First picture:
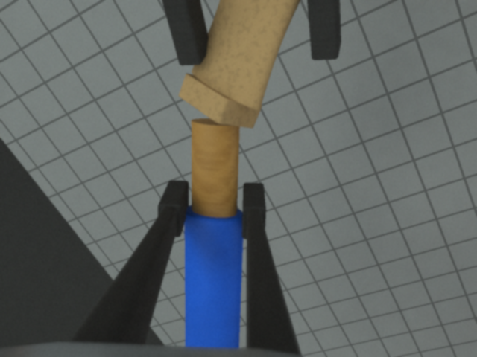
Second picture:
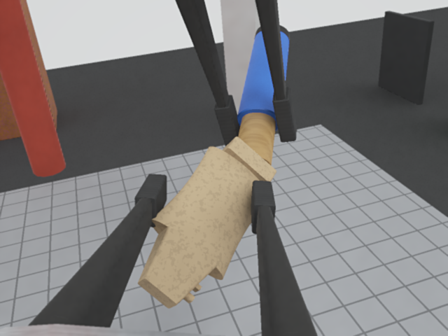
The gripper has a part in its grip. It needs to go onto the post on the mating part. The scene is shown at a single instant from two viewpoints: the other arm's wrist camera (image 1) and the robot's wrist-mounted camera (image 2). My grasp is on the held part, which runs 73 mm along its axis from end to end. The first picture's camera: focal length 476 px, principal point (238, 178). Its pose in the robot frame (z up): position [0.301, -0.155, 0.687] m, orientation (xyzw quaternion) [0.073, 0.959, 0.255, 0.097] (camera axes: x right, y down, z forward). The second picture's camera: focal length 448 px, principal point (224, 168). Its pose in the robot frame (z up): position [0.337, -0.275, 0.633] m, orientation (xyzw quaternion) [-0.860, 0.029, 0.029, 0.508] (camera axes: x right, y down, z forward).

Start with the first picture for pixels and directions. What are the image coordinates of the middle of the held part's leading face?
(215, 112)
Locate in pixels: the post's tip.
(215, 121)
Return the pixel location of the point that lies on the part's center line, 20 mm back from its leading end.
(236, 56)
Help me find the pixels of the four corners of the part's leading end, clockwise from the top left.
(176, 95), (213, 102), (254, 129), (217, 123)
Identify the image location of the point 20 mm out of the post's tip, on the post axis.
(216, 64)
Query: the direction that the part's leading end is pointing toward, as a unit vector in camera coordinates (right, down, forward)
[-0.36, 0.88, 0.33]
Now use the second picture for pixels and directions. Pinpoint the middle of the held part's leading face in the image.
(247, 161)
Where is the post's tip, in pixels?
(251, 164)
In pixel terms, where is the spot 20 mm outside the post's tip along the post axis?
(247, 195)
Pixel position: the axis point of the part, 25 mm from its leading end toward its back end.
(221, 199)
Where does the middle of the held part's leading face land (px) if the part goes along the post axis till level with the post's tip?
(248, 155)
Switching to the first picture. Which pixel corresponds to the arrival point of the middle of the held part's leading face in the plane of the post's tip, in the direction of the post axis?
(215, 125)
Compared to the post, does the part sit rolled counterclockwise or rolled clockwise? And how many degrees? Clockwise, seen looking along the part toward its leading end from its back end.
32° clockwise
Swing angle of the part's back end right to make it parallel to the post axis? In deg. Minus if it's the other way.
-19
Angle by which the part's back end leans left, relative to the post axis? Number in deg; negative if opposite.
-19
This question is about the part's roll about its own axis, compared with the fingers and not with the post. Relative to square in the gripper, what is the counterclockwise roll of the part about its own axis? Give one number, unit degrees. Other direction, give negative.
-30
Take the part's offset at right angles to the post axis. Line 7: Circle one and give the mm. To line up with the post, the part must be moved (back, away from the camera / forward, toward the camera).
Back, away from the camera, 6 mm
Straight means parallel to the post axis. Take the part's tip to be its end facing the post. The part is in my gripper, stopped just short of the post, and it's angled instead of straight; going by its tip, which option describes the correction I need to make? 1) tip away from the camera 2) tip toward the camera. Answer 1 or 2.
2
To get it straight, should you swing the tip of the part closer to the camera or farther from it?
closer
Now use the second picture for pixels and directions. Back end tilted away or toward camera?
away
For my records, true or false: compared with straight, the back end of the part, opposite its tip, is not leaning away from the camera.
False
